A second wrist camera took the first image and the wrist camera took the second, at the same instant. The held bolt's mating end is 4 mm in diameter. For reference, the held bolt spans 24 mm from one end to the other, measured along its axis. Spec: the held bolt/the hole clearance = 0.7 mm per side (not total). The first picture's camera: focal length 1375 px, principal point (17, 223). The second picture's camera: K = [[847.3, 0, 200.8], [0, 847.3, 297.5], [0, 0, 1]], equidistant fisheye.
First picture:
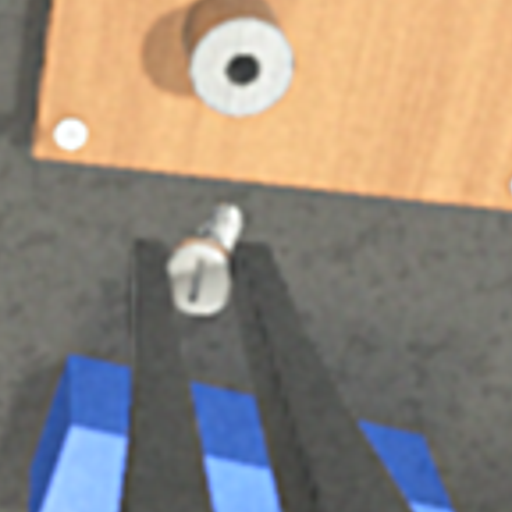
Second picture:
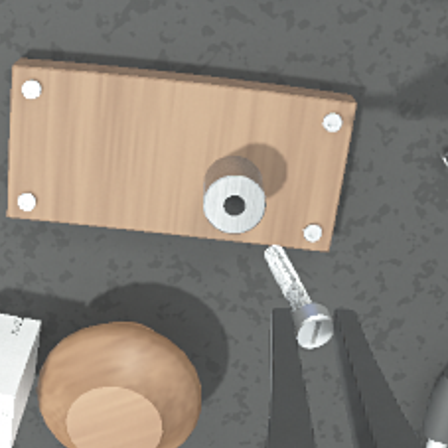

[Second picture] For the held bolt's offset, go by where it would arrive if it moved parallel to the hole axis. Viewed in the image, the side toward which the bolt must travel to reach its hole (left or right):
Left
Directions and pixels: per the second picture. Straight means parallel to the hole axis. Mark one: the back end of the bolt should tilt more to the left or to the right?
left
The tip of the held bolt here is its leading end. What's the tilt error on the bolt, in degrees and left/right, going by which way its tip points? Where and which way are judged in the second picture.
13° left
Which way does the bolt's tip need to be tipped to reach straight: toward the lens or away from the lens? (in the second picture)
Away from the lens, by 13°.
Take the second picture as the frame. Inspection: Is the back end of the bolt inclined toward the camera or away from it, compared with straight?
The back end is inclined 13° away from the camera.
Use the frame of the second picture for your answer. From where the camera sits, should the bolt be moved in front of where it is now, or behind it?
behind
